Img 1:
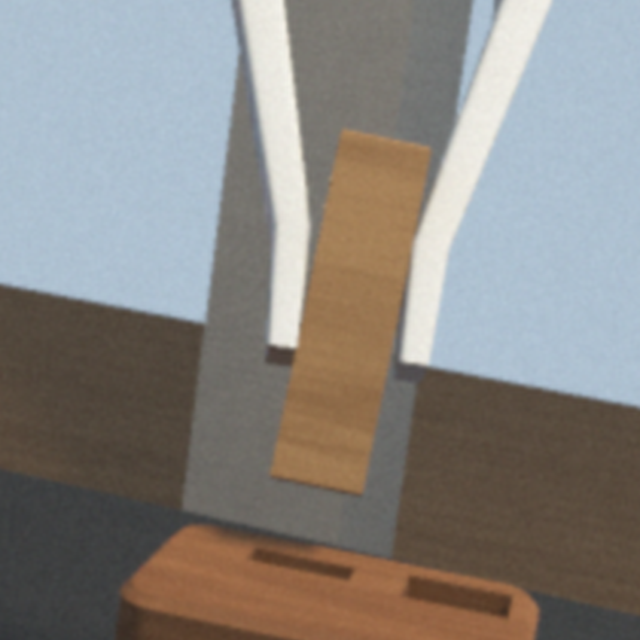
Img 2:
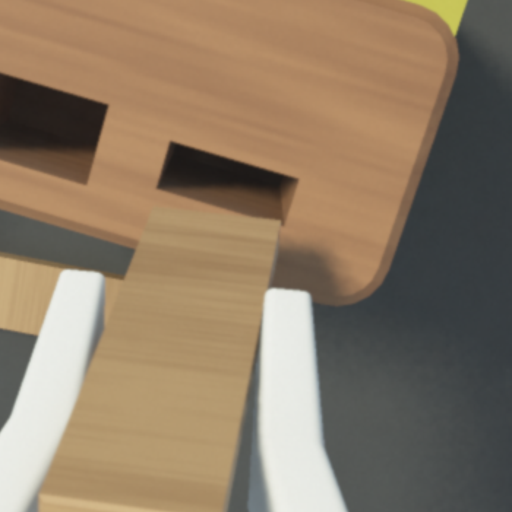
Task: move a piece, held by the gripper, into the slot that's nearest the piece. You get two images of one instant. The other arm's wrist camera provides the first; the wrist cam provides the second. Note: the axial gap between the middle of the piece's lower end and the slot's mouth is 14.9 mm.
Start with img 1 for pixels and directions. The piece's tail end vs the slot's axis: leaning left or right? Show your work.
Tip at [315, 487]
50 mm back along its center line: [364, 246]
If it were straight, that would be at [348, 243]
The difference has a component of 15.8 px right
At about 4.98 px/mm, that's 15.8 / 4.98 = 3.2 mm
Its tail end leans asin(3.2 / 50) = 4° that way, so its tip points left
Final answer: right
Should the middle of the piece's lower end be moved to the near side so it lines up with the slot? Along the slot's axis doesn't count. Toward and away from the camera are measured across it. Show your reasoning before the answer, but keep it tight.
Tip at [315, 487], slot at [300, 564]
Gap along the axis ≈ 14.9 mm
Pushed straight in, it lands at [305, 557]
Its miss has a component of 7.6 px to the far side
Scale that way ≈ 1.65 px/mm
Offset = 7.6 / 1.65 = 4.6 mm
Final answer: yes
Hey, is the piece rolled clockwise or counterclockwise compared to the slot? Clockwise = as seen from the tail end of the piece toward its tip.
counterclockwise
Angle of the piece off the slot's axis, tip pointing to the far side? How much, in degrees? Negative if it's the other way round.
-16
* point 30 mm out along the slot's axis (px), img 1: [320, 419]
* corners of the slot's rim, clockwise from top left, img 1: [254, 547], [355, 568], [348, 580], [244, 559]
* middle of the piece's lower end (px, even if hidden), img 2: [215, 228]
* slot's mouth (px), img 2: [227, 183]
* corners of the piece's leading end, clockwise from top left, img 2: [157, 208], [277, 222], [274, 249], [156, 235]
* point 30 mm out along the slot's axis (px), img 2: [222, 216]
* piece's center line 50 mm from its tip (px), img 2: [162, 412]
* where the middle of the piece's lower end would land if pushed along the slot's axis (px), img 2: [218, 211]
